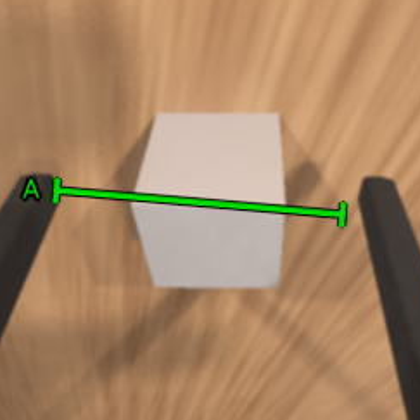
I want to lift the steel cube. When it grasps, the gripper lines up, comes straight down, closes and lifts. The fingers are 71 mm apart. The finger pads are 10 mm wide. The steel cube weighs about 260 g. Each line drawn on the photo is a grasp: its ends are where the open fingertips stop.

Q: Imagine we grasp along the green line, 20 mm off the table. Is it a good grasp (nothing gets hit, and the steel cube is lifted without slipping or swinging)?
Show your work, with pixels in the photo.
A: Open fingertips: (56, 190) and (342, 214)
Way in: clear.
The fingers overlap it by 12 mm from their tips.
Width at the pads: 33 mm
Once gripped, the pads press on it about 5° from head-on.
Weight: about 260 g
Center of mass: (217, 199), 3 mm horizontally from the middle of where it's gripped
The pads can hold that.
Answer: Yes
